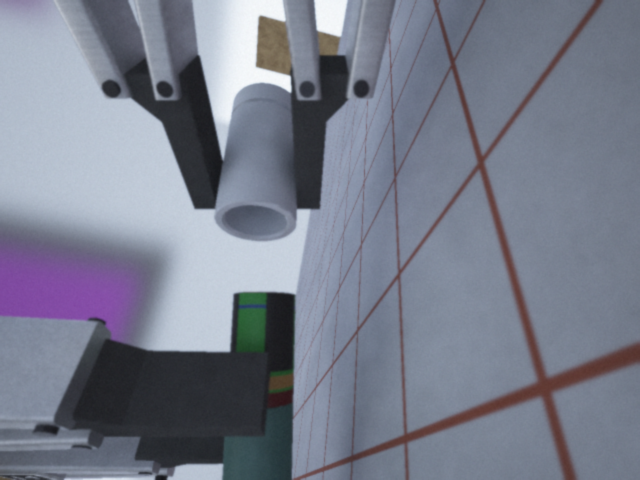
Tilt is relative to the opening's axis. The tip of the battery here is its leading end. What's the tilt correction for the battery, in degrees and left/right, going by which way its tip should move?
2° right
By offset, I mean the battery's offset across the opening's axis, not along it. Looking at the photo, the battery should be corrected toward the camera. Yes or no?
Yes
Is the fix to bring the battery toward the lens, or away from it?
Toward the lens, 3.0 mm.
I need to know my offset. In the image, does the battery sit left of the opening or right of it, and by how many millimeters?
Right of it, 5.2 mm
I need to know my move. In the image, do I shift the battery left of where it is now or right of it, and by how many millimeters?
Left of it, 5.2 mm
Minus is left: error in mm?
5.2 mm
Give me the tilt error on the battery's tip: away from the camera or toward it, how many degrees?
Toward the camera, 14°
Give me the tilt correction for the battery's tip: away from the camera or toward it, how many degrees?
Away from the camera, 14°
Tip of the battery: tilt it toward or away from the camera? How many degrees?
Away, 14°
